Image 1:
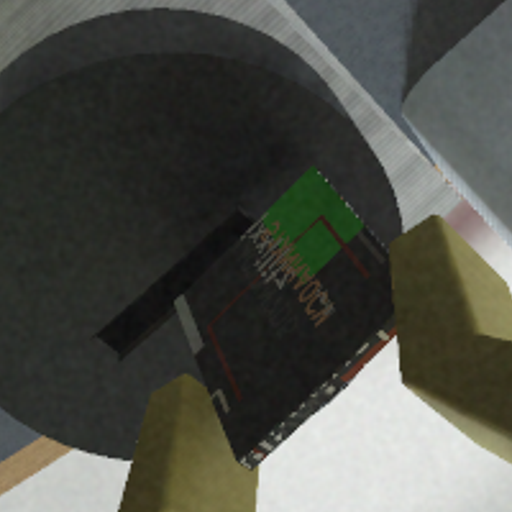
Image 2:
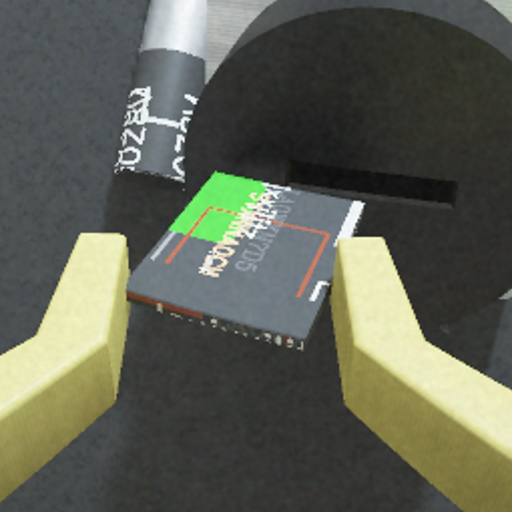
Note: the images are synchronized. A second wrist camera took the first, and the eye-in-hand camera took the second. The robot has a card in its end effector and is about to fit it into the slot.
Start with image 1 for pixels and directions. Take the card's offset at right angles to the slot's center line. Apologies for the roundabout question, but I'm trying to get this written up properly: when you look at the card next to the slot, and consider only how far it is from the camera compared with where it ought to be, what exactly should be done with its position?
Move it farther from the camera
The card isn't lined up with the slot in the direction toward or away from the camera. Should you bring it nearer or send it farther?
Farther
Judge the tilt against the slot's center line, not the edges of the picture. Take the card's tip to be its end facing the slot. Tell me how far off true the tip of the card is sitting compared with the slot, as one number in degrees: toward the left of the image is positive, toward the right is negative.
6°
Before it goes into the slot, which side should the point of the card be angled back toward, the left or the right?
It should be angled back toward the right.
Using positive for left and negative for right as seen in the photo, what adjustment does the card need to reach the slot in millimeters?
+10 mm
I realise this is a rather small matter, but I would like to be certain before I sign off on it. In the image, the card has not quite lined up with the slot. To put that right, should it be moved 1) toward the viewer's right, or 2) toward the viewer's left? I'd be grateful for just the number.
2
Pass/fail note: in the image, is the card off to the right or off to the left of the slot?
Off to the right
